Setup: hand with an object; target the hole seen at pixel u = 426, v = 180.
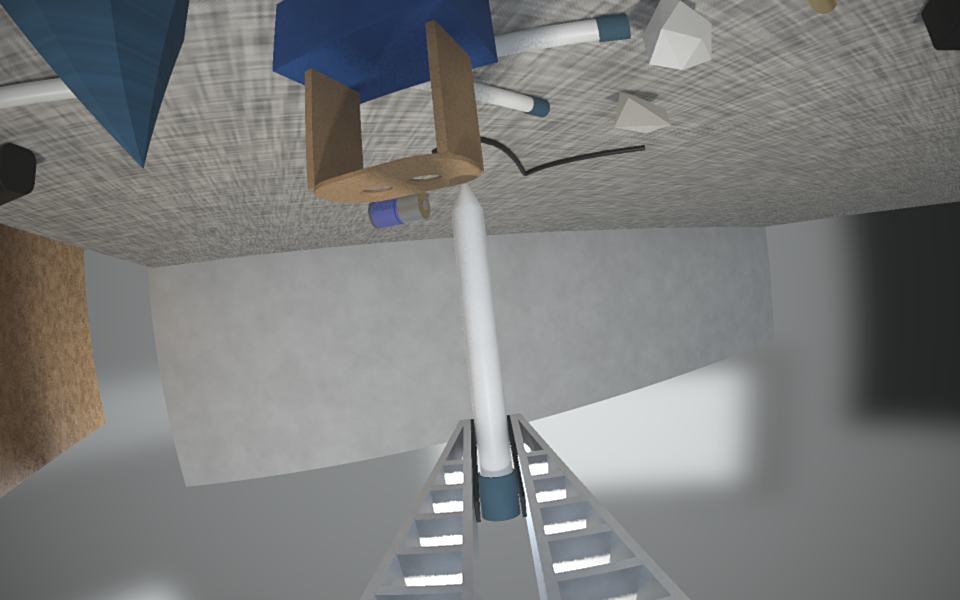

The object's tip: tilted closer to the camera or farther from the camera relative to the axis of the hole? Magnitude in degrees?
9° farther
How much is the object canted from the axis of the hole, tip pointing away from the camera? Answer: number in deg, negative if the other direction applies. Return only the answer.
9
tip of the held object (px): [464, 185]
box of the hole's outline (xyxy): [409, 176, 442, 184]
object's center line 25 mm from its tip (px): [473, 264]
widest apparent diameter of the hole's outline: 33 px
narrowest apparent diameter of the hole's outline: 8 px
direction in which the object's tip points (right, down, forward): [-0.11, -0.99, 0.12]
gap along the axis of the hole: 0.003 m
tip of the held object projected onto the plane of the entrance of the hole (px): [463, 174]
